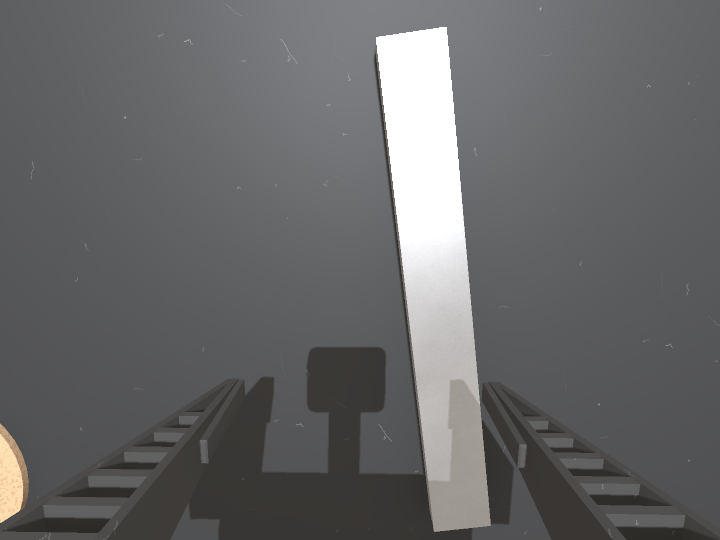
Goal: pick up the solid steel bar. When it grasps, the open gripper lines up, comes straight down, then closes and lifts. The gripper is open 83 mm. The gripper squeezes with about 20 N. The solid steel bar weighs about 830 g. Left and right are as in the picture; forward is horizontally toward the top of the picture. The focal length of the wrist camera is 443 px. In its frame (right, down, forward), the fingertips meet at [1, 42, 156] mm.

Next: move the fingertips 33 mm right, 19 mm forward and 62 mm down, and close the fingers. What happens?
It's held firmly, and lifts cleanly.

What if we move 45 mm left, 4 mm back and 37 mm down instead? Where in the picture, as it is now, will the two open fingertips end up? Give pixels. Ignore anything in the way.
[166, 357] and [356, 360]

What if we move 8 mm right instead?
[268, 388] and [504, 391]

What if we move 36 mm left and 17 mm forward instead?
[138, 340] and [379, 343]

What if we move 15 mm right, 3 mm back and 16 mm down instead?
[293, 376] and [508, 378]

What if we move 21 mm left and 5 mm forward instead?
[185, 375] and [423, 378]

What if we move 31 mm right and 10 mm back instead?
[333, 414] and [568, 417]

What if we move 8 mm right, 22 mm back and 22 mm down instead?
[281, 412] and [485, 415]

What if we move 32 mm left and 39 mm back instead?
[163, 486] and [387, 490]
